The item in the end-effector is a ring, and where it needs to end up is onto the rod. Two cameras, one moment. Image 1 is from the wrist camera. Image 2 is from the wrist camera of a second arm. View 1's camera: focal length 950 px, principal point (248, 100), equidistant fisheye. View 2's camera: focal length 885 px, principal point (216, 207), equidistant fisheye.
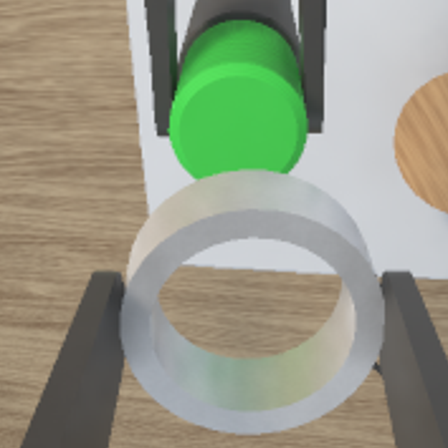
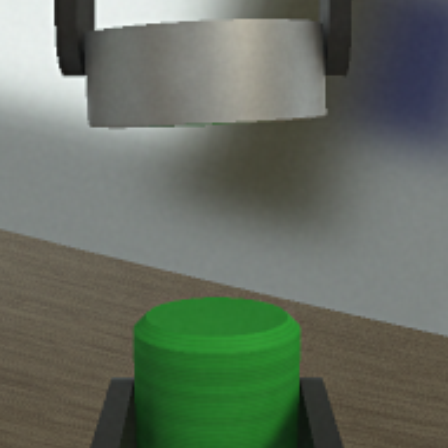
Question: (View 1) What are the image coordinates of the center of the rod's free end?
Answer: (238, 133)

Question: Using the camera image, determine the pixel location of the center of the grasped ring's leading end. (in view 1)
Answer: (249, 281)

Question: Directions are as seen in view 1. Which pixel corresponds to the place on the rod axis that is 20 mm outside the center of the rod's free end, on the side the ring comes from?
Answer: (236, 172)

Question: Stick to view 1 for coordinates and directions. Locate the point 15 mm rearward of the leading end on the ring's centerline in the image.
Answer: (253, 329)

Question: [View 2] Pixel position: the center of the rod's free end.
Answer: (216, 315)

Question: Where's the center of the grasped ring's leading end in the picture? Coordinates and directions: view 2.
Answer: (207, 119)

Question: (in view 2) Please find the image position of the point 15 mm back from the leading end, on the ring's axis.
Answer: (203, 29)

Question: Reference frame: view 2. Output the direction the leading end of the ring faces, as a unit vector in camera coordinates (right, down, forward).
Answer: [0.04, 0.99, 0.14]

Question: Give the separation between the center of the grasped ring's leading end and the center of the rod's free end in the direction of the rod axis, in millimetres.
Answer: 29 mm

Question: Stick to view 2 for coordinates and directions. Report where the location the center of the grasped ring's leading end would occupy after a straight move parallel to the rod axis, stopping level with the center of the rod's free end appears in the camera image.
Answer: (207, 290)

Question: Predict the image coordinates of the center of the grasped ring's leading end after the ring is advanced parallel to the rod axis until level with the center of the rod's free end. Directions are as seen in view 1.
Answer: (249, 209)

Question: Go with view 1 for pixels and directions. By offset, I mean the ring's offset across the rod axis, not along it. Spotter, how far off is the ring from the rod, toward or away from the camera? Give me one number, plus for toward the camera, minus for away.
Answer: -15 mm

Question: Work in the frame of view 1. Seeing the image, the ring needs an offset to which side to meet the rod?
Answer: The left

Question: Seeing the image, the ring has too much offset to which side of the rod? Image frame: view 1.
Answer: The right
